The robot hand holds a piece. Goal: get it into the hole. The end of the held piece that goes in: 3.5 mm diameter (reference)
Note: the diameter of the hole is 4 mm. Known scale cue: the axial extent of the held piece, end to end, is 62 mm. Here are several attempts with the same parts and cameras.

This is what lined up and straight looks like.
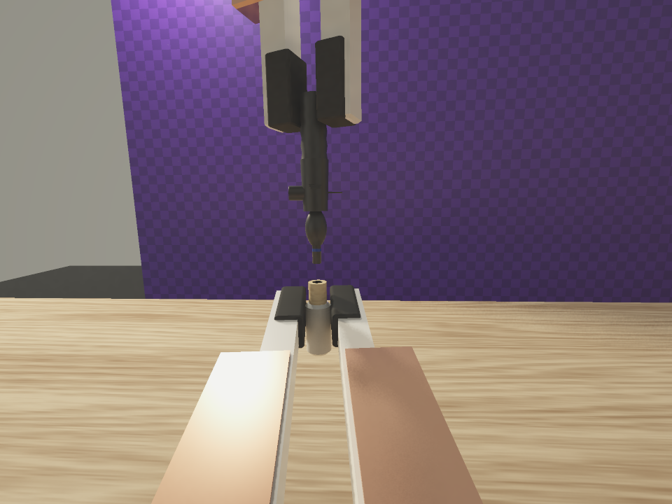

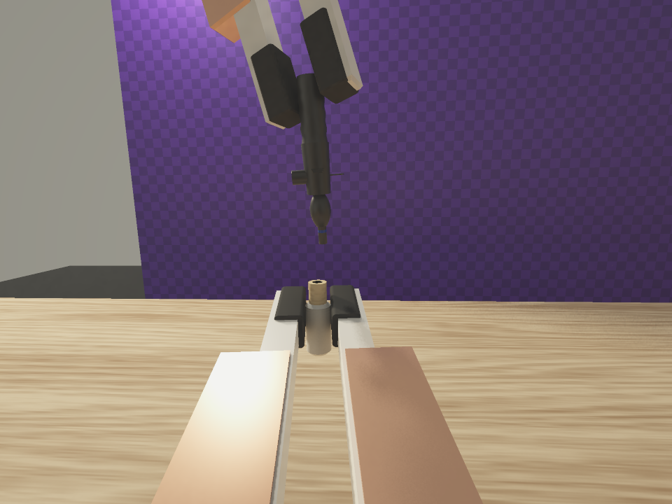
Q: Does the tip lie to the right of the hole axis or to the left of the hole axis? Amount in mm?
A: 2.7 mm right
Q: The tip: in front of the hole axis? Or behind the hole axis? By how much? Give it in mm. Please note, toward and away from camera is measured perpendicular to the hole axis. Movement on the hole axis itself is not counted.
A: 7.4 mm behind
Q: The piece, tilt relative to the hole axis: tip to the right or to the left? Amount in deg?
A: 4° right
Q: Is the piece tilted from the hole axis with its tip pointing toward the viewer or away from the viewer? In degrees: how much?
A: 7° away

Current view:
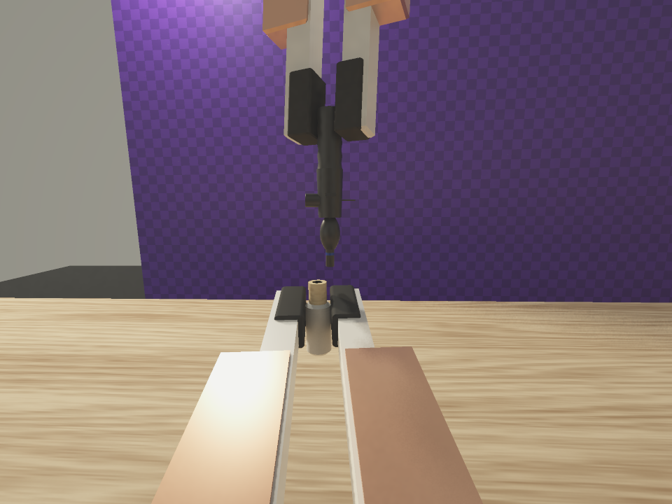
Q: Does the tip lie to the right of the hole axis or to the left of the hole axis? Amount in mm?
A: 5.3 mm right
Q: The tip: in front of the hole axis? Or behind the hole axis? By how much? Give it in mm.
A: 7.3 mm behind
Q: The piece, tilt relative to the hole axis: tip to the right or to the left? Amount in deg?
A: 1° left
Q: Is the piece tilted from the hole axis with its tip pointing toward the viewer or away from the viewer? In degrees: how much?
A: 0°
